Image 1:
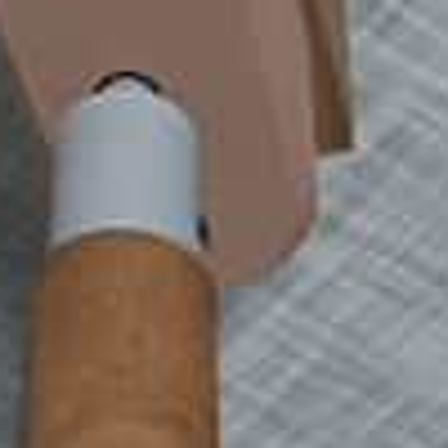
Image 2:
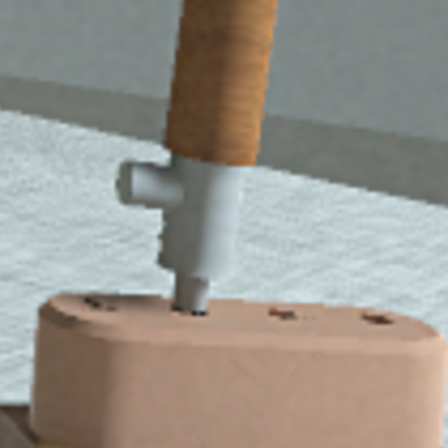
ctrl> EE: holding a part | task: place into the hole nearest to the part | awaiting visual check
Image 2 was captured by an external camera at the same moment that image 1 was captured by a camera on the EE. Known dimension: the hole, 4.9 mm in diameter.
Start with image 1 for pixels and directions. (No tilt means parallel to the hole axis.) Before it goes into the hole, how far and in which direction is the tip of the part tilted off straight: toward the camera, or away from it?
3° away from the camera
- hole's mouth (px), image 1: (127, 101)
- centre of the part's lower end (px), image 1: (127, 104)
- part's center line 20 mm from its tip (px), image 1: (123, 290)
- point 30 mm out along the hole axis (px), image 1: (119, 412)
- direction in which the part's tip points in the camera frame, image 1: [-0.01, -0.80, 0.59]
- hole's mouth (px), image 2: (188, 309)
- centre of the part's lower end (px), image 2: (188, 307)
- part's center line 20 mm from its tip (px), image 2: (207, 163)
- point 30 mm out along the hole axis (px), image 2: (205, 91)
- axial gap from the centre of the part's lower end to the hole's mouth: 0.3 mm
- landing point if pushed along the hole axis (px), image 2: (188, 309)
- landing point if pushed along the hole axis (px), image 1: (127, 101)

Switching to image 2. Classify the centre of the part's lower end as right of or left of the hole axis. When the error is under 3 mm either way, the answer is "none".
none
